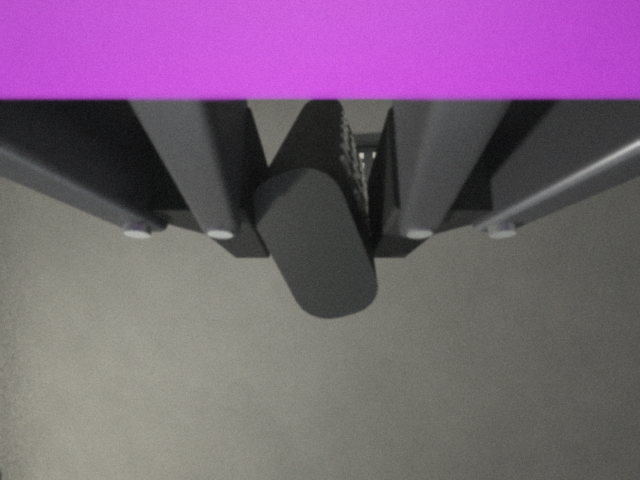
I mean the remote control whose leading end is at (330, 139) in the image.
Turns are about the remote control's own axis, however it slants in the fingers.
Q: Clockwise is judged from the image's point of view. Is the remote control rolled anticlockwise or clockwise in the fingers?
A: Anticlockwise
